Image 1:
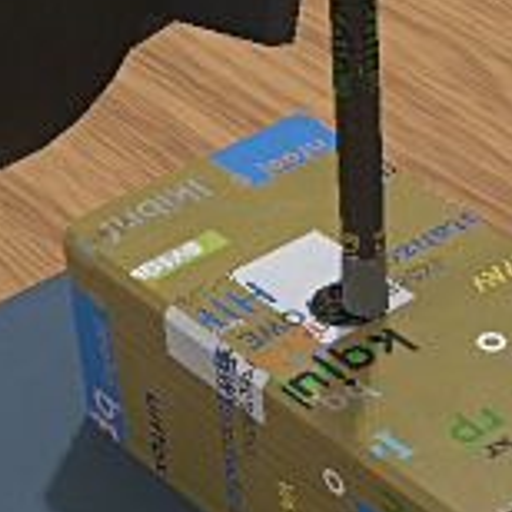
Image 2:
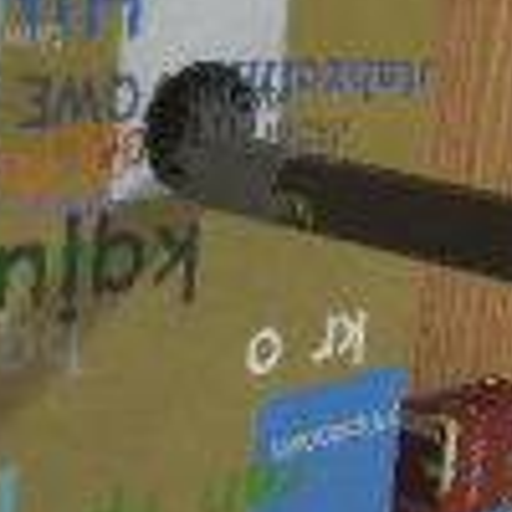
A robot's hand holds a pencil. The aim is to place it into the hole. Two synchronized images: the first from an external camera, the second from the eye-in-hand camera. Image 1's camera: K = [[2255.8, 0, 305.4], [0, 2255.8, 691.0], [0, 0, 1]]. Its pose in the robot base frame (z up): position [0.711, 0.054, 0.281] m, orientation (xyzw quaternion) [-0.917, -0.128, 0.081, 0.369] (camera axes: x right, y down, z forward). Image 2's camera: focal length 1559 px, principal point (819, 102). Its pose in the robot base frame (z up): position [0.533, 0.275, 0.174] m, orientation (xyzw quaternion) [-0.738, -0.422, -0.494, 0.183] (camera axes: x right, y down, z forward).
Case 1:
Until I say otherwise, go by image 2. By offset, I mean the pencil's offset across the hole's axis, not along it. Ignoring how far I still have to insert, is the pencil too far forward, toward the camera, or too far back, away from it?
It's too far back.

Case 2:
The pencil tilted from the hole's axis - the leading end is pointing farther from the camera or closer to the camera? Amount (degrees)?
0.0°
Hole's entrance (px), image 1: (349, 303)
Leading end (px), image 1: (365, 307)
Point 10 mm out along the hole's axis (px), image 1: (346, 254)
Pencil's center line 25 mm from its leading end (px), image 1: (360, 179)
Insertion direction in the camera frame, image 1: [0.05, 0.70, 0.71]
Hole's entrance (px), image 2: (202, 129)
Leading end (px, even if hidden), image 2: (211, 168)
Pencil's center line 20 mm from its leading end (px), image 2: (364, 204)
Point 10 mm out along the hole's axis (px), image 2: (277, 145)
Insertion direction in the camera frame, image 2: [-0.88, -0.15, 0.44]
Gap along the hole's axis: 1.0 mm
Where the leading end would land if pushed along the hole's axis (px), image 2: (203, 166)
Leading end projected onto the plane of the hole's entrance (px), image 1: (366, 312)

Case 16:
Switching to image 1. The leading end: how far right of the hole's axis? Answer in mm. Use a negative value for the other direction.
+2.8

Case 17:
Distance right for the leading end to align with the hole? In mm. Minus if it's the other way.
-2.8
